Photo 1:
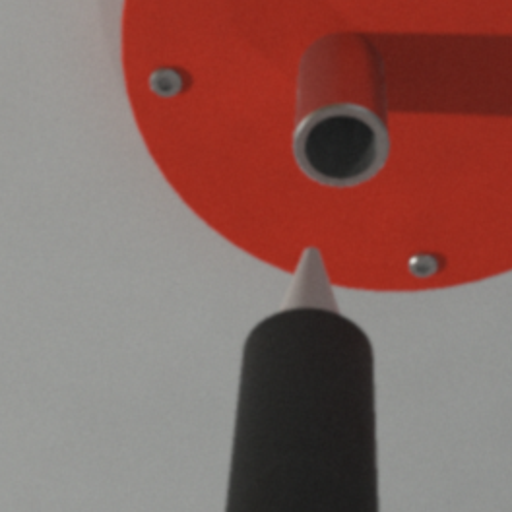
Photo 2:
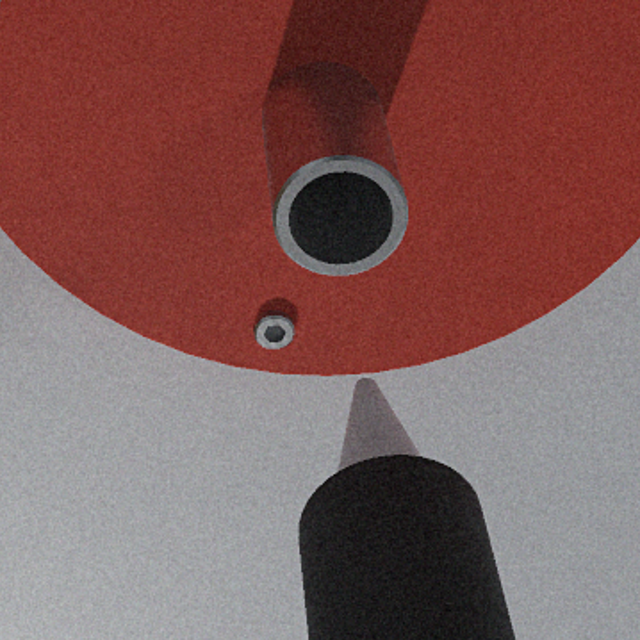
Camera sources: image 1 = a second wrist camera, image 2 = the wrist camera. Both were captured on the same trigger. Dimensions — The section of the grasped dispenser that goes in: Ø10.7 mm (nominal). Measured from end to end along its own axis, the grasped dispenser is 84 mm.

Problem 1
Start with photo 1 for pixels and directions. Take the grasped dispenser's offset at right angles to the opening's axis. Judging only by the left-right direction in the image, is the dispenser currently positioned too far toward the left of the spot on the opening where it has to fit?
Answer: Yes
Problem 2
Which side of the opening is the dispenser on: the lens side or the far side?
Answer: the far side
